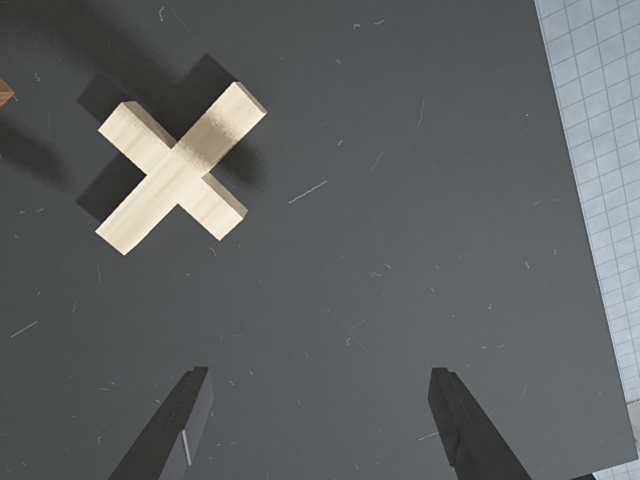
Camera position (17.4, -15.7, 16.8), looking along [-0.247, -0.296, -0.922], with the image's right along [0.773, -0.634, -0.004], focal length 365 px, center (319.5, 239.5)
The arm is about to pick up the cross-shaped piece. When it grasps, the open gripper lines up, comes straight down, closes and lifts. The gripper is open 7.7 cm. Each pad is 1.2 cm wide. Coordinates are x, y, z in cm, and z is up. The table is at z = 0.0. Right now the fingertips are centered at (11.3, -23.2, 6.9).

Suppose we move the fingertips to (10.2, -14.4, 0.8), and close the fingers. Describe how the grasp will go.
It's held firmly, and lifts cleanly.

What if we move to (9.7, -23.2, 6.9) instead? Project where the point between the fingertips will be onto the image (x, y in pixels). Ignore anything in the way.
(288, 403)

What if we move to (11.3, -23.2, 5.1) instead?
(320, 349)
